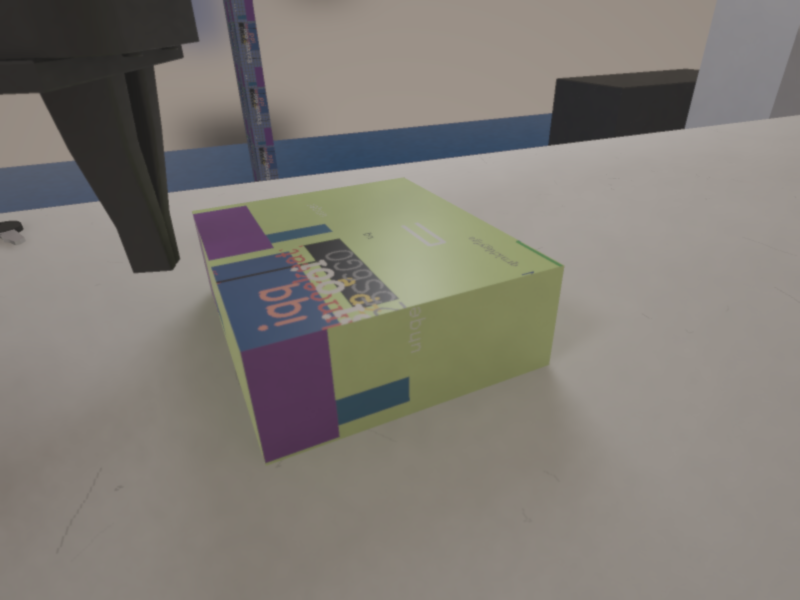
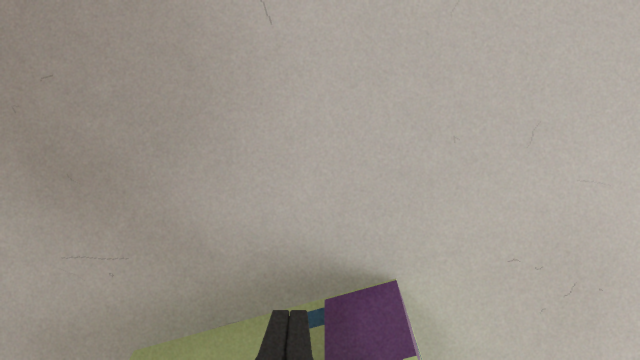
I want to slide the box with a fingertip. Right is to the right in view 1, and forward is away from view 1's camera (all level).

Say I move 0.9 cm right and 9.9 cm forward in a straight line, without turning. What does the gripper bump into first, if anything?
The box
